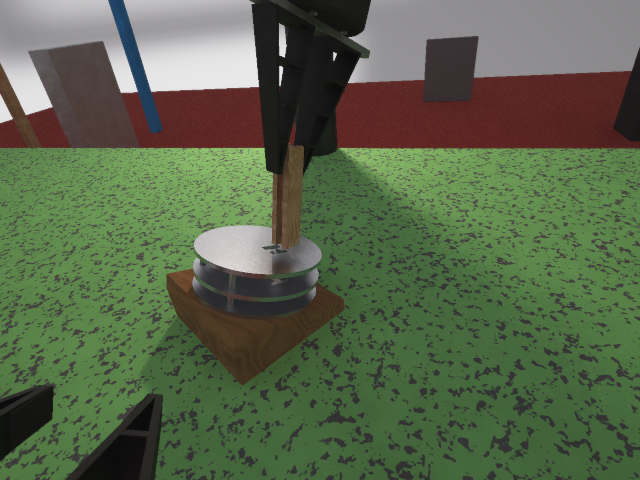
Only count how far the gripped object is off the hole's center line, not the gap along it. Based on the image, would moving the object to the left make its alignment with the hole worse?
No
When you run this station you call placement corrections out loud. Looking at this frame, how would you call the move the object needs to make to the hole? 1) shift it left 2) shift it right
1
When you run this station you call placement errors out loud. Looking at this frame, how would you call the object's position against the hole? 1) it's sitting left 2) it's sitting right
2
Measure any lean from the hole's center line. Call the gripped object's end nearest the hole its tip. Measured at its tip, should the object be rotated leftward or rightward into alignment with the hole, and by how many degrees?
Leftward, 4.8°
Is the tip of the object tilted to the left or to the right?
The tip is tilted to the right.
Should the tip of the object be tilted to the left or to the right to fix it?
The tip should be tilted to the left.
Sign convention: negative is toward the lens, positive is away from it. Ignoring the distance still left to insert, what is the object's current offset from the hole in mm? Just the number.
-6.3
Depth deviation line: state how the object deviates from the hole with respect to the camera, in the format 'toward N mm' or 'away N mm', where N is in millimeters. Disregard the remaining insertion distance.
toward 6.3 mm
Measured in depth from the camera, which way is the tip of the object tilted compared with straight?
Away from the camera
